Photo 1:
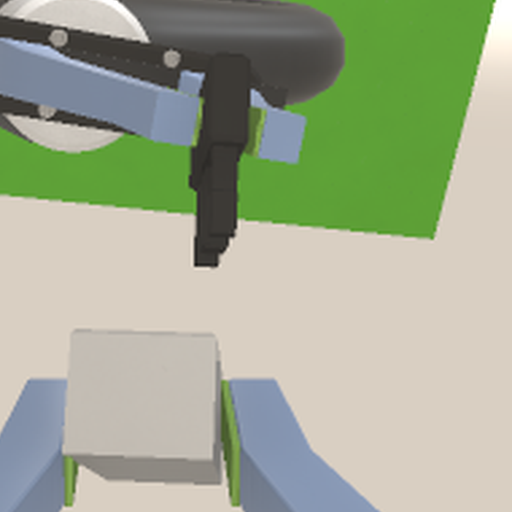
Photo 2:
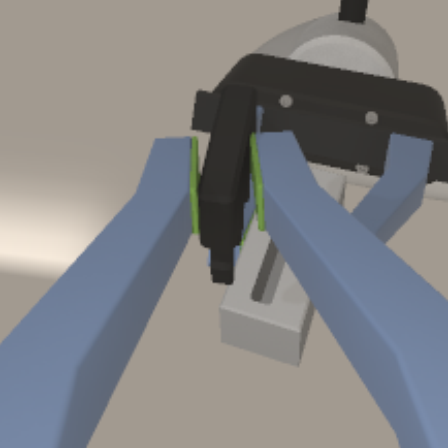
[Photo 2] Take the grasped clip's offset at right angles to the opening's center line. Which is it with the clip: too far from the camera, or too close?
Too close to the camera, 12 mm.
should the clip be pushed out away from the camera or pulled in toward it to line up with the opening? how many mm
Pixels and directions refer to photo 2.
pushed out away from the camera, 12 mm
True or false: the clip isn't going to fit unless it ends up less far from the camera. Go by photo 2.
False
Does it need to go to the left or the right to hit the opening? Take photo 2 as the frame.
right
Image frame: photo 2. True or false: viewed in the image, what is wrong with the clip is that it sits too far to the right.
False
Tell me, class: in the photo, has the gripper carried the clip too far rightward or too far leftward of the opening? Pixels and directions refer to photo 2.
It has carried it too far leftward.
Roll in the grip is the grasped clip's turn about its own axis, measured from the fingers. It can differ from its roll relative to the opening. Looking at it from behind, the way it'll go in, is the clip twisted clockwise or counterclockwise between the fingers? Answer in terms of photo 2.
clockwise
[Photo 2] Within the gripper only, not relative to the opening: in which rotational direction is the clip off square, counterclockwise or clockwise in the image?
Clockwise
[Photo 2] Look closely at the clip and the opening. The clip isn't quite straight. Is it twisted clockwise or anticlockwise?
anticlockwise
